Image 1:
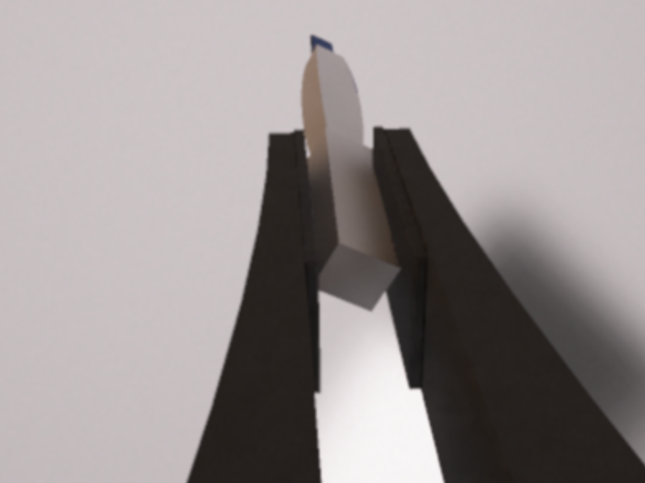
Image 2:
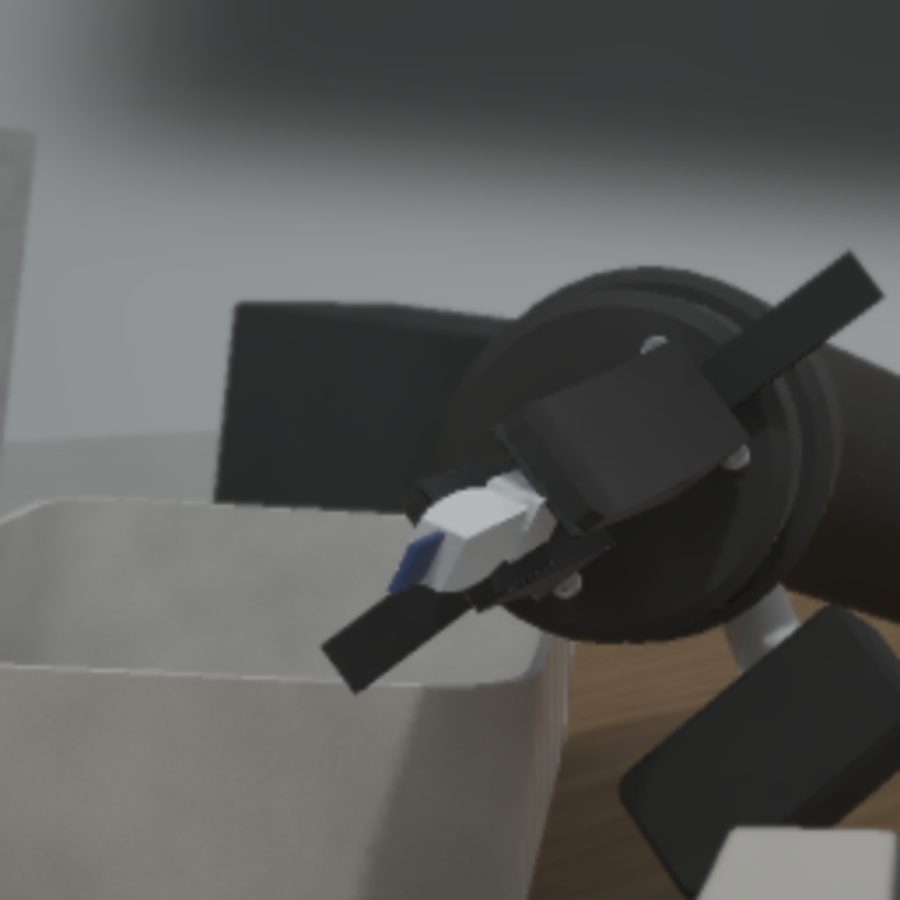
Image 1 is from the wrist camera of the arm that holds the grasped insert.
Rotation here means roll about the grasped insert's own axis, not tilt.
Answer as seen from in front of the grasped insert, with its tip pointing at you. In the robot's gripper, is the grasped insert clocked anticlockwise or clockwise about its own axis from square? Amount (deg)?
Anticlockwise, 28.0 degrees
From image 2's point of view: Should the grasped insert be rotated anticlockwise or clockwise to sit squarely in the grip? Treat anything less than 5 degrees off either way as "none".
Clockwise
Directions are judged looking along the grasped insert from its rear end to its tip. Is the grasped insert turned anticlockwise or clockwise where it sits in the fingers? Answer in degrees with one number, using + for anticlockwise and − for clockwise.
-28.0
